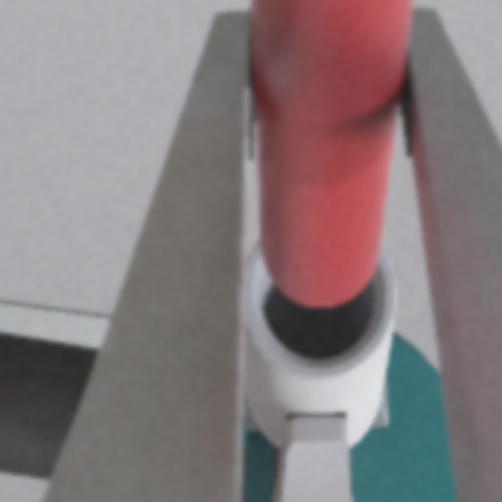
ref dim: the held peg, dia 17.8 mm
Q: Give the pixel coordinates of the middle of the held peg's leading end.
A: [320, 240]
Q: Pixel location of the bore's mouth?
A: [318, 291]
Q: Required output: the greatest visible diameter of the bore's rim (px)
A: 127 px
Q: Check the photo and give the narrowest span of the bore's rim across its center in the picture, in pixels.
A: 116 px
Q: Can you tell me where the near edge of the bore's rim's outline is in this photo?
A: [314, 356]
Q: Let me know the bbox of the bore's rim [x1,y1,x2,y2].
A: [260, 230, 376, 356]
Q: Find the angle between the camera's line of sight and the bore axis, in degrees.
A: 18°
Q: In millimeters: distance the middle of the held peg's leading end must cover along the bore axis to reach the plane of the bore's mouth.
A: 15.6 mm
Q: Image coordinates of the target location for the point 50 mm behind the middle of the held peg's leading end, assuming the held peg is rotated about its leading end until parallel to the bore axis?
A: [328, 80]
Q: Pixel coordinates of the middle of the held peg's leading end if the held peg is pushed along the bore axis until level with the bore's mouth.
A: [318, 278]
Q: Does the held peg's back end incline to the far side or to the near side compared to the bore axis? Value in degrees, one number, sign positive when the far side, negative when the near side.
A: 0
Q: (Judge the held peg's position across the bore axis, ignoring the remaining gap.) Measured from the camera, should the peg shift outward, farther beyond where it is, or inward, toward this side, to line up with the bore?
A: Inward
